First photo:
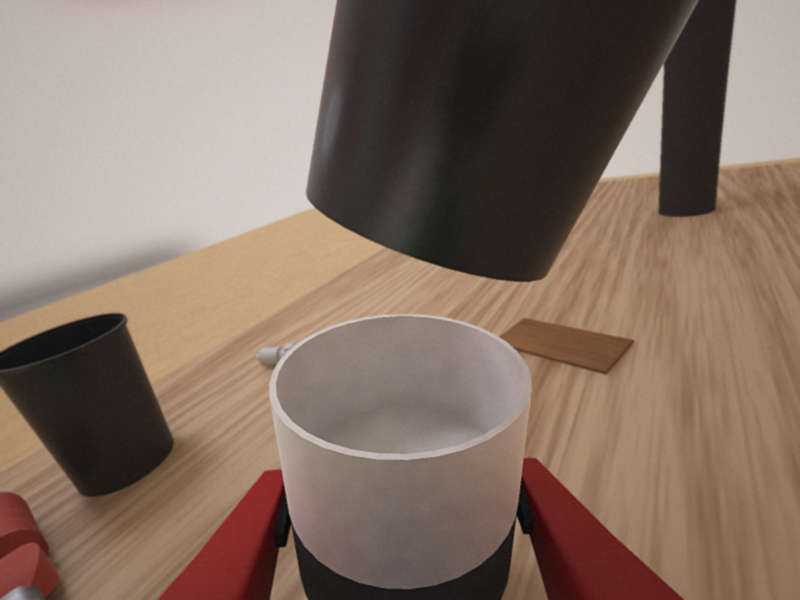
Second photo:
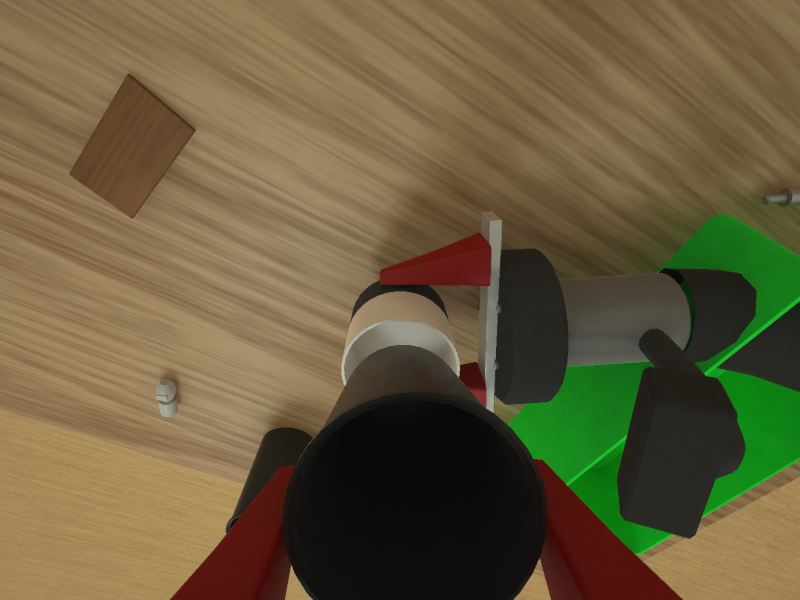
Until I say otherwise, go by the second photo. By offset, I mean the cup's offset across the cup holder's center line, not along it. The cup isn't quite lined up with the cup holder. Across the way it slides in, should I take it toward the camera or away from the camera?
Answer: away
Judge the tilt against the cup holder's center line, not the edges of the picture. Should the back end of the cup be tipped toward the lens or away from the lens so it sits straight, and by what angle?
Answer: Away from the lens, 19°
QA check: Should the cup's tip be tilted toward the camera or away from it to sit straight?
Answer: The tip should be tilted 19° toward the camera.
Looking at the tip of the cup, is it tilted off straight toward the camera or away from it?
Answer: Away
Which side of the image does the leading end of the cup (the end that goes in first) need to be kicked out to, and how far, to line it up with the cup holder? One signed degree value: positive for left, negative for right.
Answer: -2°
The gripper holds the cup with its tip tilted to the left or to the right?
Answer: The tip is tilted to the left.
